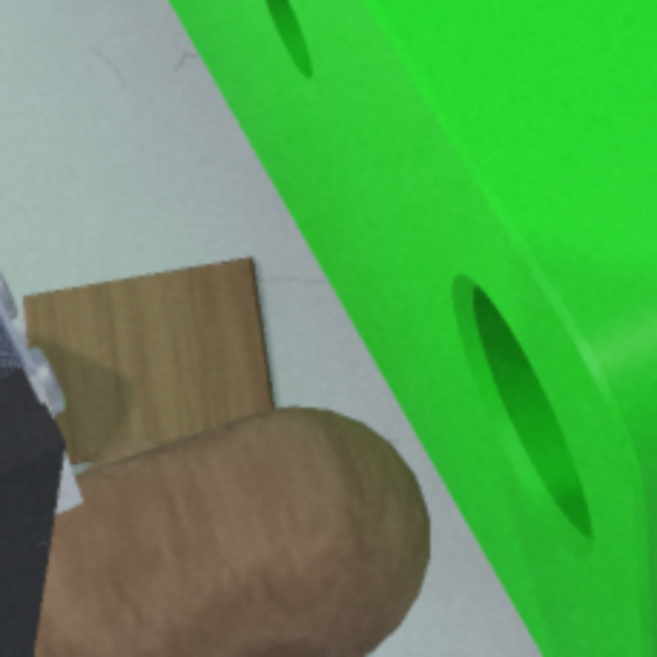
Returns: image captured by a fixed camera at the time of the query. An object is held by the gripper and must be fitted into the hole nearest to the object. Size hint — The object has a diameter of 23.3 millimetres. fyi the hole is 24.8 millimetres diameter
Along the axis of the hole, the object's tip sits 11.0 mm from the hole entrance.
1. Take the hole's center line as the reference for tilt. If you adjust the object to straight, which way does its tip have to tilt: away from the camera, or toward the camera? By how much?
Away from the camera, 4 degrees

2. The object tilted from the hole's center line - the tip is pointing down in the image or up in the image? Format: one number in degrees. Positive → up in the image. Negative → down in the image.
-6

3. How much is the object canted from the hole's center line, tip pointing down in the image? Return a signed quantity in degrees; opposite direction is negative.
6
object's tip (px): (421, 496)
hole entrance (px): (521, 416)
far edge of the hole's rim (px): (497, 428)
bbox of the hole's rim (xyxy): [459, 288, 585, 544]
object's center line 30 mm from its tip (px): (91, 612)
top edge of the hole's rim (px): (463, 289)
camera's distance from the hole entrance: 30.9 cm
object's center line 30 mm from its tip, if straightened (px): (105, 645)
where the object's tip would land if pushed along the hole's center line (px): (532, 444)
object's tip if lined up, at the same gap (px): (409, 468)
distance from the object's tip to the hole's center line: 0.27 cm
